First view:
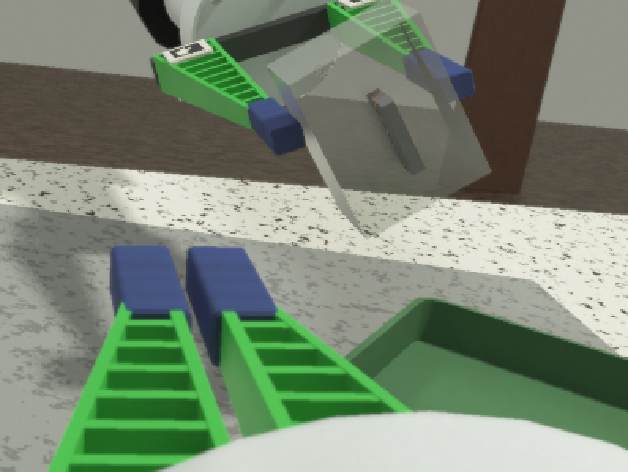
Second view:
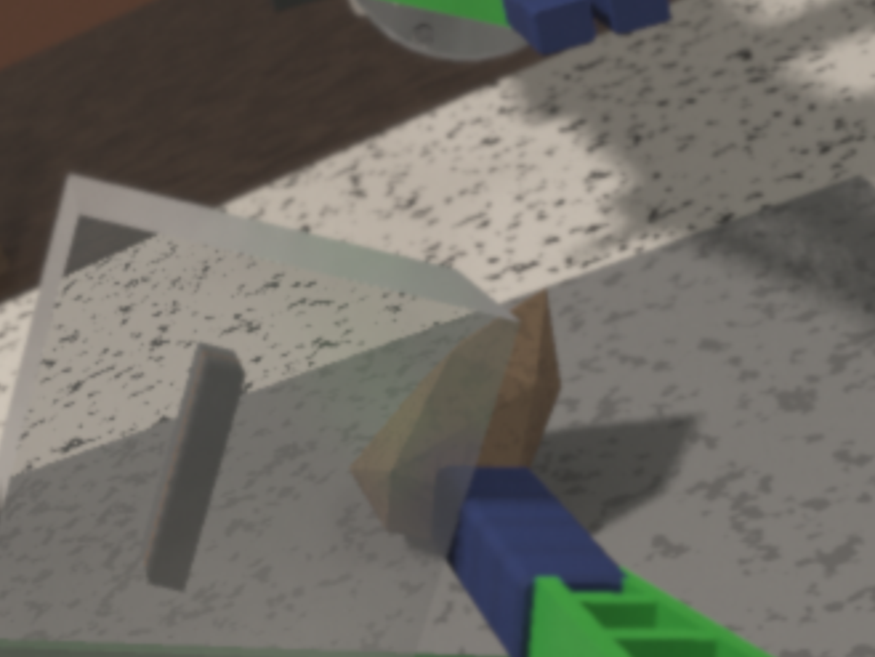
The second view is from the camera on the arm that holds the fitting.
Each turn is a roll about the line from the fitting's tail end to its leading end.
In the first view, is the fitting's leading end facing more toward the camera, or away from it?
toward
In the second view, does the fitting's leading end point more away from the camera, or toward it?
away
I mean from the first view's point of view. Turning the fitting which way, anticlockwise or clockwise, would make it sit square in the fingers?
clockwise
